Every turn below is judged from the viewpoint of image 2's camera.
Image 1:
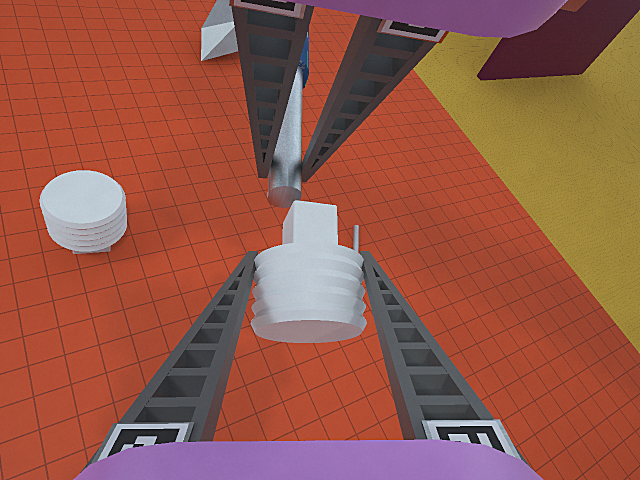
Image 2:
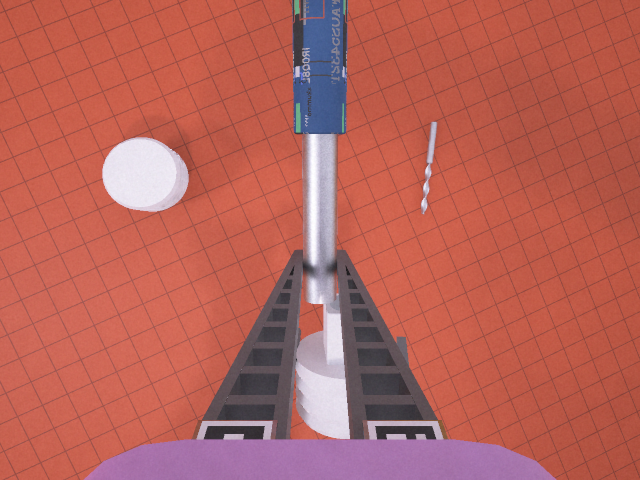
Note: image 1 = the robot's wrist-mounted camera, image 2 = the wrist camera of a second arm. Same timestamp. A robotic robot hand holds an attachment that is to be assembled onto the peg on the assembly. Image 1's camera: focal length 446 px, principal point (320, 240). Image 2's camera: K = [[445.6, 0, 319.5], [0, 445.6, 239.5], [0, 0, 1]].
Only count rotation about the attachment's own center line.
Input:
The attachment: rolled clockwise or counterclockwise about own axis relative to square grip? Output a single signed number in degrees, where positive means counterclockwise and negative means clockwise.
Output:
15
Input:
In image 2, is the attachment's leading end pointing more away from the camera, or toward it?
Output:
toward
